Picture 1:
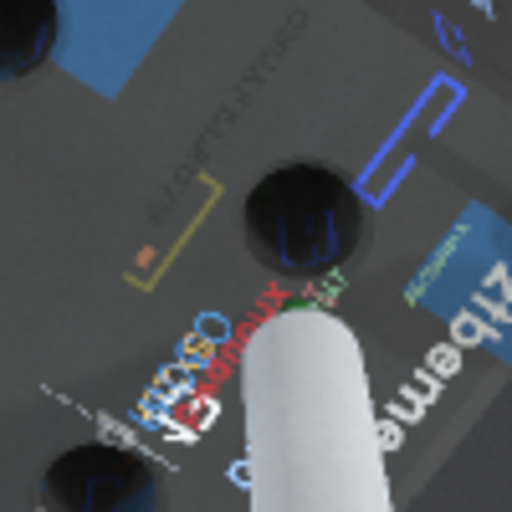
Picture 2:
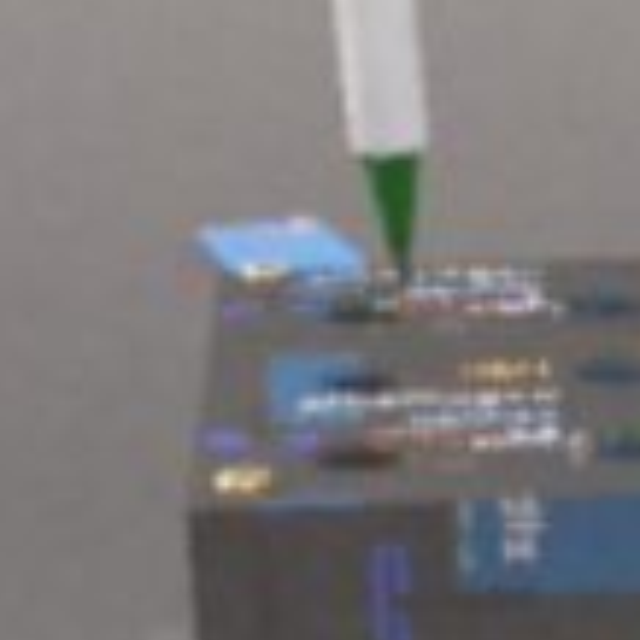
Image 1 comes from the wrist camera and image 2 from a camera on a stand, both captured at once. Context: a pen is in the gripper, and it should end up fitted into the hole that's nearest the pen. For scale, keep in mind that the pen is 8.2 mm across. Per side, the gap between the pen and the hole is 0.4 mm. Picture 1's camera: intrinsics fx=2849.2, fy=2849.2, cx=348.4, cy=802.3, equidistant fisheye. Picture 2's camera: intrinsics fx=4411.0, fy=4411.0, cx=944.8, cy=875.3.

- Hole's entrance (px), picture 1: (302, 226)
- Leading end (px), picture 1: (293, 300)
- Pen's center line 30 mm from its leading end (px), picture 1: (311, 432)
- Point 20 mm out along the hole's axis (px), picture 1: (310, 317)
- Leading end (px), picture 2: (404, 288)
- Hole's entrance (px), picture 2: (363, 311)
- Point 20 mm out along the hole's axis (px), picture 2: (353, 131)
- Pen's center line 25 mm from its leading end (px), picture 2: (381, 64)
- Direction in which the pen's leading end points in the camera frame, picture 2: [0.05, 0.91, 0.41]
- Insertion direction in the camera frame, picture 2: [0.00, 0.92, 0.38]
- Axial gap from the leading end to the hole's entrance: 2 mm
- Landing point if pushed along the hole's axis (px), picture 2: (405, 304)
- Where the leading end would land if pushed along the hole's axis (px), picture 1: (292, 291)
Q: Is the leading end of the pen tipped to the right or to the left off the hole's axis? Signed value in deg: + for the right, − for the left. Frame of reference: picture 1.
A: -1
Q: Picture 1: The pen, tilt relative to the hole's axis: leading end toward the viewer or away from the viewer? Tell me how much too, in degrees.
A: Away, 3°
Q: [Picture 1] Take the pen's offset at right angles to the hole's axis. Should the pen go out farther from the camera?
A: No
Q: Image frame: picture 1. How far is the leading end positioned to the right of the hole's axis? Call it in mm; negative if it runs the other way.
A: -1
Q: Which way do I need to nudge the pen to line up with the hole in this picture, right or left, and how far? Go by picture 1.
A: Right, 1 mm
